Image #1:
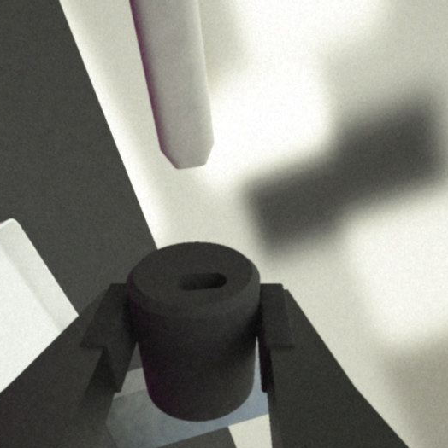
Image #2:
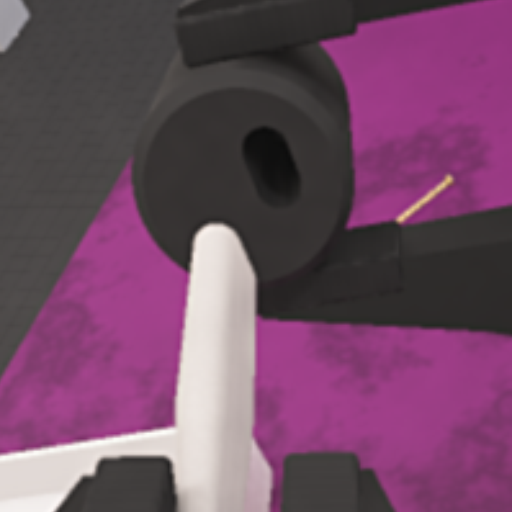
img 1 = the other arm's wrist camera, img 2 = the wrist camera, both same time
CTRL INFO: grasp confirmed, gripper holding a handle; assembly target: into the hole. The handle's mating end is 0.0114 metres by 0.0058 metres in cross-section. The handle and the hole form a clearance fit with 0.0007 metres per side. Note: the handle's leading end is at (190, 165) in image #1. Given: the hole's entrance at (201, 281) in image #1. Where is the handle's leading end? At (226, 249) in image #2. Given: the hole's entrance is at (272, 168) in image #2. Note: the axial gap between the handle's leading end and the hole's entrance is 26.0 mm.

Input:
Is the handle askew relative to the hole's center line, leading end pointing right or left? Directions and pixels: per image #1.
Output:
right

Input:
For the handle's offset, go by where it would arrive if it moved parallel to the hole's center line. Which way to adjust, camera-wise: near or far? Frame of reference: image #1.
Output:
Near.

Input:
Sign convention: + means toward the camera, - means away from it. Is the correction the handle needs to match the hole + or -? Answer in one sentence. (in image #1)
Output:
The correction is +.

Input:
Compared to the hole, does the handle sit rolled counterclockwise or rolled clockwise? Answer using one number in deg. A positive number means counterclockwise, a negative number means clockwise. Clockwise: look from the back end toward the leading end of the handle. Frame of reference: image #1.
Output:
0

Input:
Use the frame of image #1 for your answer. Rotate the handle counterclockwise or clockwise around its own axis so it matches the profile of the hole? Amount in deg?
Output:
0 degrees
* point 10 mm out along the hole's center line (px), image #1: (199, 244)
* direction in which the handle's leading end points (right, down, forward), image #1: [0.10, 0.78, 0.62]
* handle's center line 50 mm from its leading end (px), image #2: (210, 485)
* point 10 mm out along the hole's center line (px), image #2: (269, 190)
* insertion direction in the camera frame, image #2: [-0.03, -0.57, 0.82]
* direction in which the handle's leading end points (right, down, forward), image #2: [-0.06, -0.65, 0.76]
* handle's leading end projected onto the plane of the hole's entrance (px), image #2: (238, 185)
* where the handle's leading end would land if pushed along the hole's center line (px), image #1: (197, 268)
